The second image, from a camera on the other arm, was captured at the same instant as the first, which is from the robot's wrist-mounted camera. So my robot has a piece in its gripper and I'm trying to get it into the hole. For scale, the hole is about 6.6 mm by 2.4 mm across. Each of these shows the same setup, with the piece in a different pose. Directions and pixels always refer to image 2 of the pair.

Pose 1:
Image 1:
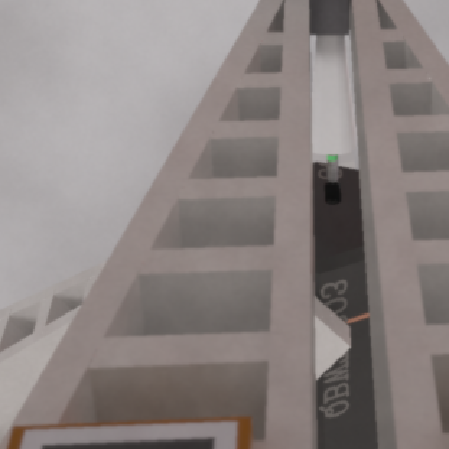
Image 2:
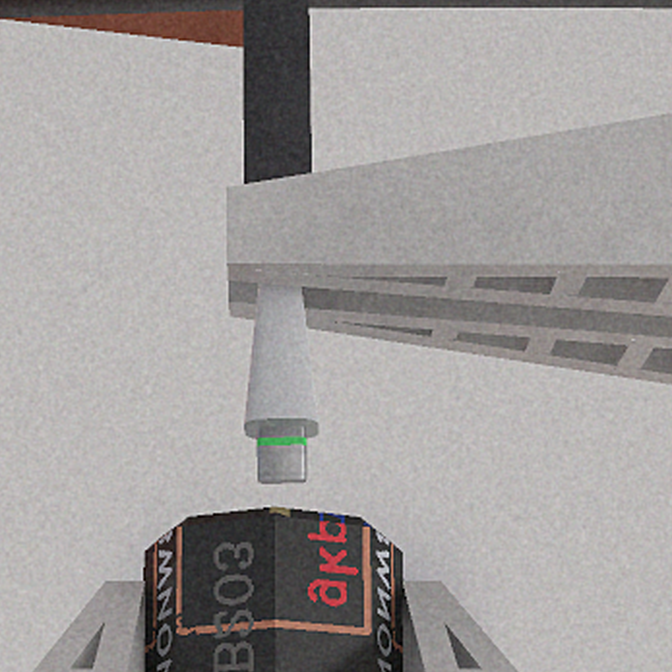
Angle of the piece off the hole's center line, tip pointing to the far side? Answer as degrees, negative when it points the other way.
-0.1

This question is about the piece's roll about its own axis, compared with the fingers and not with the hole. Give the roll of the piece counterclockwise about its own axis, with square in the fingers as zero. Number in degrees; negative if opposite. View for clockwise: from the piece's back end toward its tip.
-2.6

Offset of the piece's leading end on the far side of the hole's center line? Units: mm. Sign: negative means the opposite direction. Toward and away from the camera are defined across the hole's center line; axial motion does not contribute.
0.1

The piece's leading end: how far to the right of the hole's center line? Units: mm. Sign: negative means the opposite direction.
5.2

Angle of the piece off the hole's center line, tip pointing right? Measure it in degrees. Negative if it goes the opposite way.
0.5

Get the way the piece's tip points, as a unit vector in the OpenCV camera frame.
[0.02, 0.98, -0.20]

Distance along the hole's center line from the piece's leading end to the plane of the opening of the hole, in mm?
7.9 mm

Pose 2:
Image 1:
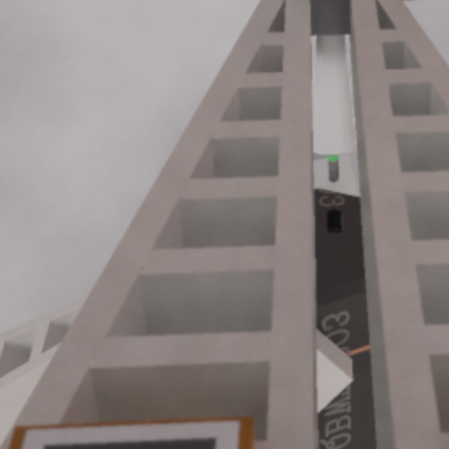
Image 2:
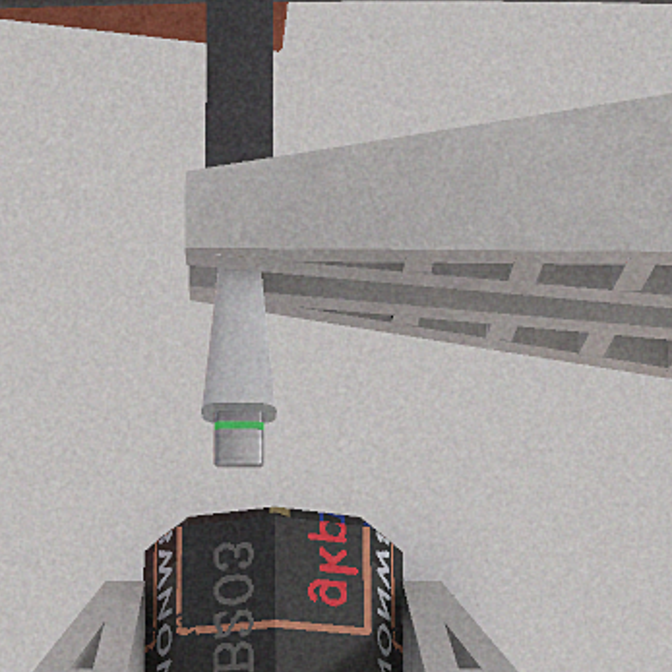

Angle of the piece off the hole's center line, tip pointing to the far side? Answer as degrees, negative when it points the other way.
0.0

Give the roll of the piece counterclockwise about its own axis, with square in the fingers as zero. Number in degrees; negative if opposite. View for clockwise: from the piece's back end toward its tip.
0.0

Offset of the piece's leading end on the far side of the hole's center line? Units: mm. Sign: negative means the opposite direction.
0.0

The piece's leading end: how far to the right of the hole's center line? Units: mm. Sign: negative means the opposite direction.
0.0

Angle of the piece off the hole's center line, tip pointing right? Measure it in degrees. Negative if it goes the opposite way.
0.0

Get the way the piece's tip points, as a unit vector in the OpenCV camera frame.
[0.01, 0.98, -0.20]

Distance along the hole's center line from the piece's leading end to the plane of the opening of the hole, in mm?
9.8 mm
